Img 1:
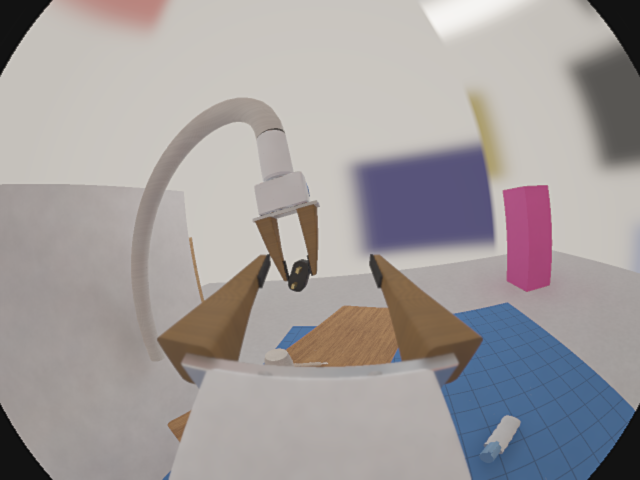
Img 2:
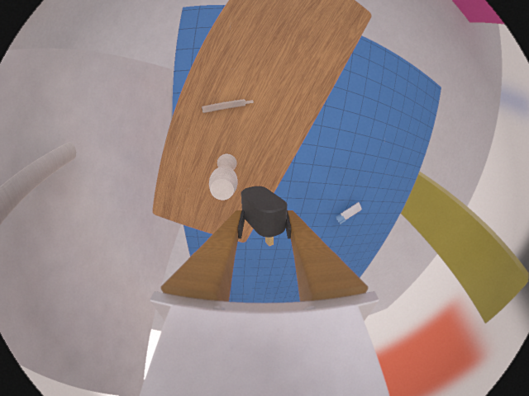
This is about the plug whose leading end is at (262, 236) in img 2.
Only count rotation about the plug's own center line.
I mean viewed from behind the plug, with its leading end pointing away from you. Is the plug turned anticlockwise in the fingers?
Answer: yes
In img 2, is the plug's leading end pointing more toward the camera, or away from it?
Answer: away
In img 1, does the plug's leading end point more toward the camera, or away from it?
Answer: toward
